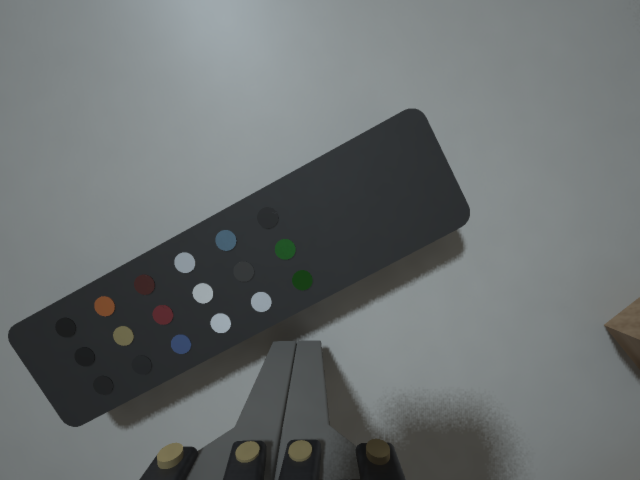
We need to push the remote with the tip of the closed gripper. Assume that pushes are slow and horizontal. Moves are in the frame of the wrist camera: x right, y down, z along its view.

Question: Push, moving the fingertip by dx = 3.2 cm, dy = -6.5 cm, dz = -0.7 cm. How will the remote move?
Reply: It slides, and turns counterclockwise by about 20° (seen from above).
